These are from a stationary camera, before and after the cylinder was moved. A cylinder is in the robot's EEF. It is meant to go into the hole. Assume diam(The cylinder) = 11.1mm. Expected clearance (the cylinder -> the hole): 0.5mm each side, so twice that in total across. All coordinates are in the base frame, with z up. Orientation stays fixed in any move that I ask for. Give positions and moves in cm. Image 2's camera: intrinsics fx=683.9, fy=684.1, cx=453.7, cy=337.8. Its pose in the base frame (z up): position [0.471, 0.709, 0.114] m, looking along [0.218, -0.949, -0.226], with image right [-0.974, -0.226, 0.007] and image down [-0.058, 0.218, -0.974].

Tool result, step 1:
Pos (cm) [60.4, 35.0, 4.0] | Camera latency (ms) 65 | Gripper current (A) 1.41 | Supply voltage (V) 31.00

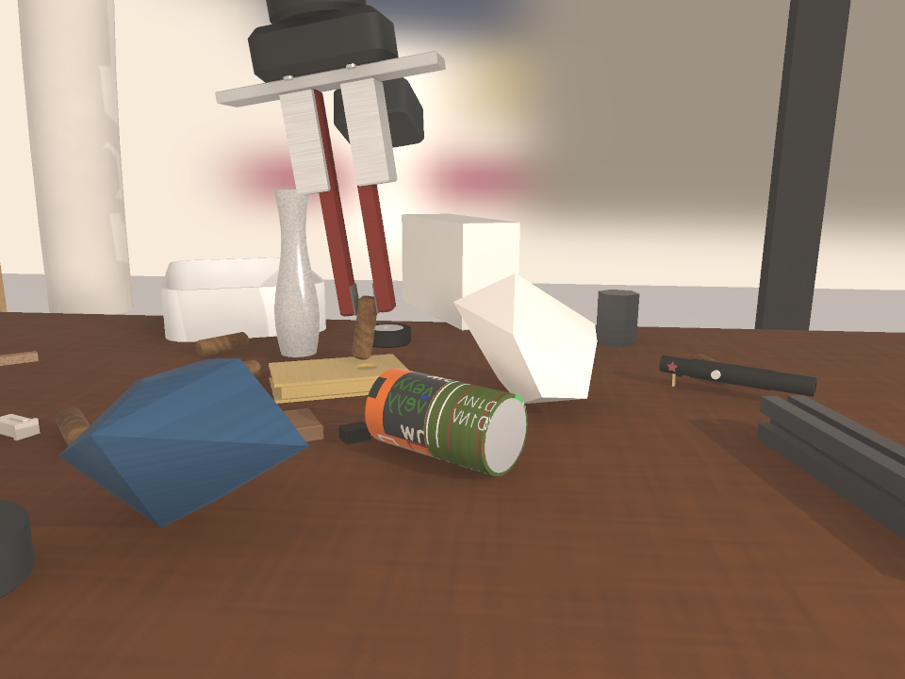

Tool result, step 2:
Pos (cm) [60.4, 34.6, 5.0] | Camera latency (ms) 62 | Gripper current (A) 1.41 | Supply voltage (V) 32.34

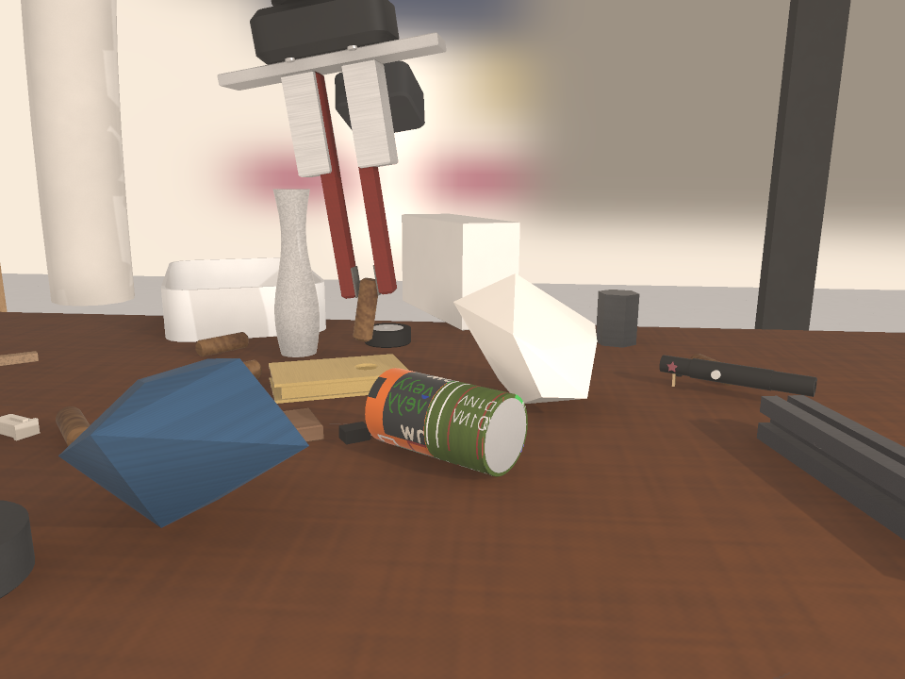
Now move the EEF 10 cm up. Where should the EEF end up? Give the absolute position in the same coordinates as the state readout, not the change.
[60.4, 34.6, 15.0]
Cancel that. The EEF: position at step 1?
[60.4, 35.0, 4.0]
